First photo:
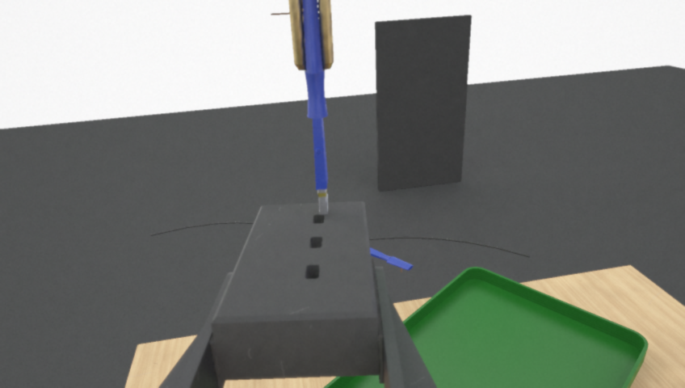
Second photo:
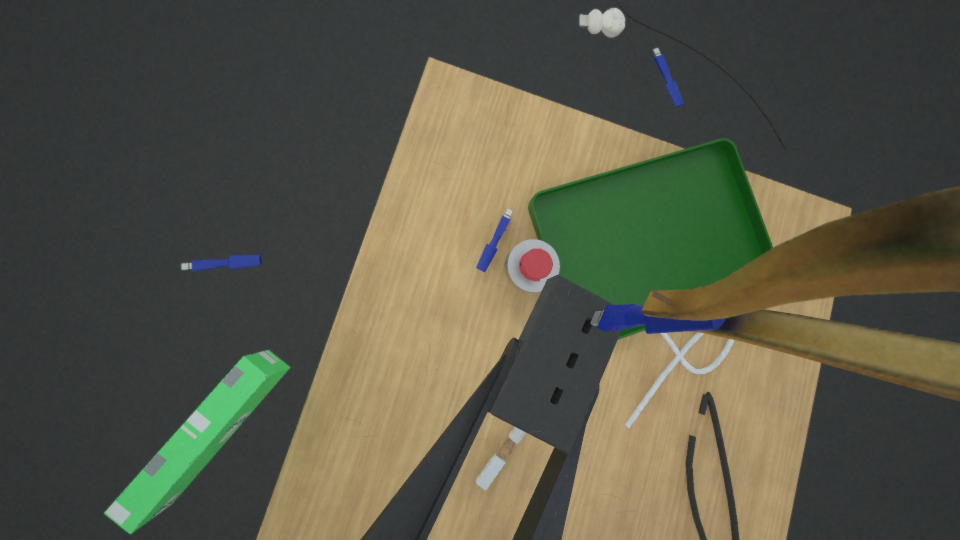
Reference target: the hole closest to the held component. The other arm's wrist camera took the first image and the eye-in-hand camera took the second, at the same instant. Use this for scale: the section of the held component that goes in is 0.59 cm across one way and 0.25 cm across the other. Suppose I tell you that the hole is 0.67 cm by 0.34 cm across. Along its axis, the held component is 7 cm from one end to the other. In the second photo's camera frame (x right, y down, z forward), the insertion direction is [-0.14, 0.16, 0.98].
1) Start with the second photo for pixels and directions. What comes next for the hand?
Move the held component 0.26 cm toward the bottom of the picture and 0.33 cm nearer to the camera. Then push it straight in.
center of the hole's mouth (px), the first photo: [318, 218]
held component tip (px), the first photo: [323, 210]
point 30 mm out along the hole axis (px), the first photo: [311, 121]
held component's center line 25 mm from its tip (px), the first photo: [318, 132]
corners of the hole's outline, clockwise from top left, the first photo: [313, 214], [324, 214], [323, 223], [312, 223]
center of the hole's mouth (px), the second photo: [587, 325]
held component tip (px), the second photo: [595, 318]
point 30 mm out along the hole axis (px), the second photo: [624, 324]
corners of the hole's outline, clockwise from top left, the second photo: [587, 316], [594, 320], [587, 335], [580, 331]
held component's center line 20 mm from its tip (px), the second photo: [618, 317]
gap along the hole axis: 0.09 cm
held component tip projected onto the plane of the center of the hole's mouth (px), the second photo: [594, 318]
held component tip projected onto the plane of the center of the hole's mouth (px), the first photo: [324, 213]
